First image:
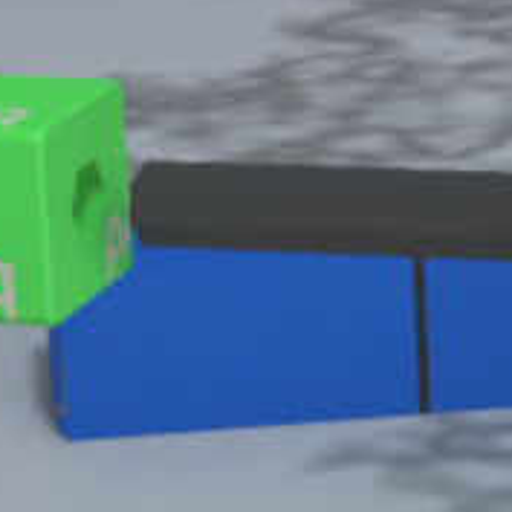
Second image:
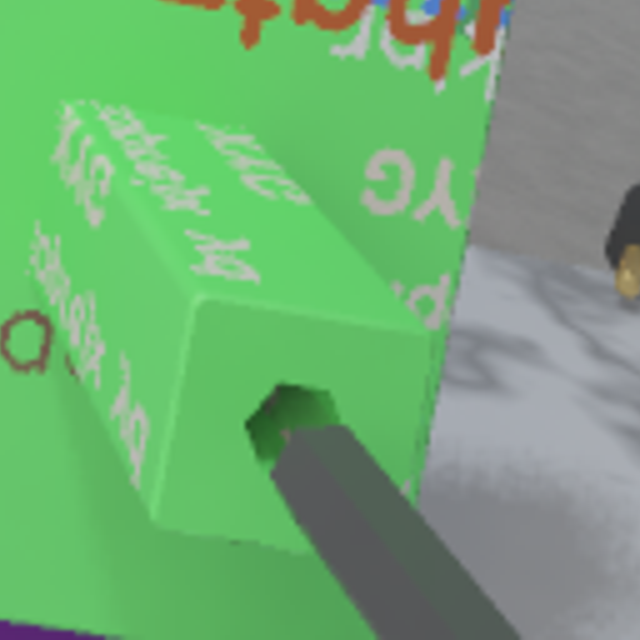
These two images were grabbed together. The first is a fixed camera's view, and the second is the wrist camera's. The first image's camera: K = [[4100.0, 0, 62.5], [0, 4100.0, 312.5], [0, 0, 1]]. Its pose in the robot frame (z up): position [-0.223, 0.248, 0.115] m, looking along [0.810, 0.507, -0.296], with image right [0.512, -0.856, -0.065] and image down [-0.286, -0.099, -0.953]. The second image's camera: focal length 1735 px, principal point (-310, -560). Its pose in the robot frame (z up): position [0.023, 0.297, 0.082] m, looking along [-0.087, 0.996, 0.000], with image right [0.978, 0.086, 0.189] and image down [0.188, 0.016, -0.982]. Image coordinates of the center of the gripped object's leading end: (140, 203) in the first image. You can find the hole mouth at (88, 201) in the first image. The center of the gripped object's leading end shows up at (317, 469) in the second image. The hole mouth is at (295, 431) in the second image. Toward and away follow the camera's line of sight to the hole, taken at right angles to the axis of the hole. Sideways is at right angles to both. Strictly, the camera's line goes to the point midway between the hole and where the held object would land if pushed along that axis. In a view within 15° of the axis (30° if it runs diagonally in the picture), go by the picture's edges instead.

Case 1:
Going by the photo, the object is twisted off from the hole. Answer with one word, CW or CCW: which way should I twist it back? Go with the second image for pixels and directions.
CW
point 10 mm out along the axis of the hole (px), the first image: (196, 207)
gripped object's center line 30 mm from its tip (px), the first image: (479, 215)
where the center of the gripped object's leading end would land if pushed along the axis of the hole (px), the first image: (85, 200)
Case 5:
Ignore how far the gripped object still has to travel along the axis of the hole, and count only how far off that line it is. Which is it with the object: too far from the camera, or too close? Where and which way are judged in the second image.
Too close to the camera, 1 mm.
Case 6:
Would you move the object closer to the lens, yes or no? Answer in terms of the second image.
No
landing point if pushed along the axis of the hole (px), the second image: (288, 426)
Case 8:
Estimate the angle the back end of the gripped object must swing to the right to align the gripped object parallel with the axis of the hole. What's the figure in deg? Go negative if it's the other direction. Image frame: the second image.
-2
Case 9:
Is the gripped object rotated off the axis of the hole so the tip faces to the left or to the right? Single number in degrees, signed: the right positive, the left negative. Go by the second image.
-2
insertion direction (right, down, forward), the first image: [-0.92, -0.06, 0.39]
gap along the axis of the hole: 5 mm
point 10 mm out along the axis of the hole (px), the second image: (355, 518)
